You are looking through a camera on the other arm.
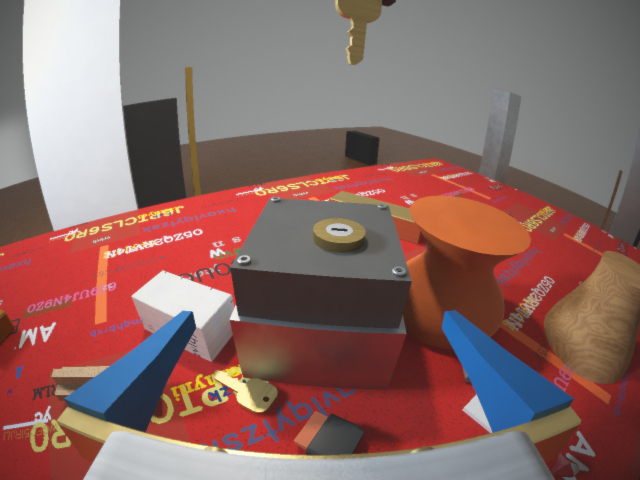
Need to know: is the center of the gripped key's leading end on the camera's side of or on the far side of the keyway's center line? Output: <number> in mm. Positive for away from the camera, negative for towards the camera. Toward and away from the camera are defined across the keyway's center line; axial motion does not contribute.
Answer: -0.5
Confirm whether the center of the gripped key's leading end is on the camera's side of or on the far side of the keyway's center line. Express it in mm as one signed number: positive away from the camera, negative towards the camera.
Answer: -0.5
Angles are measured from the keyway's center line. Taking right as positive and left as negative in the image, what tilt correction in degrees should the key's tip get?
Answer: 3°
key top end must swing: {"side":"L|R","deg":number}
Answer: {"side":"L","deg":3}
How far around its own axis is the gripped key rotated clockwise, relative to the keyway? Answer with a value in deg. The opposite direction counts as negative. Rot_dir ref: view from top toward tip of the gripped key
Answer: -20
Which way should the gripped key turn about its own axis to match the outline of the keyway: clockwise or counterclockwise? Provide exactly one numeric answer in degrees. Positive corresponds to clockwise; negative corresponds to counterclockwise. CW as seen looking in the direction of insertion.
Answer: +20
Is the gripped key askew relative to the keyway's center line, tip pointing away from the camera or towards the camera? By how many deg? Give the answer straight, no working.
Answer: towards, 6 degrees
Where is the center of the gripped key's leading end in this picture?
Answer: [352, 64]
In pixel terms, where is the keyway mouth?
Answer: [339, 229]
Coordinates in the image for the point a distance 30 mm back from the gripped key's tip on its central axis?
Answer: [358, 5]
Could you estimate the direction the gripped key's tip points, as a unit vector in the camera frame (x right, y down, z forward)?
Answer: [-0.10, 0.92, 0.37]
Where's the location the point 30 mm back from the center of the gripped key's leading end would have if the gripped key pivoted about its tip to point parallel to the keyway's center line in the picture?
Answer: [355, 3]
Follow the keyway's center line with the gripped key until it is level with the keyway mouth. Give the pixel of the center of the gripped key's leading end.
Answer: [341, 230]
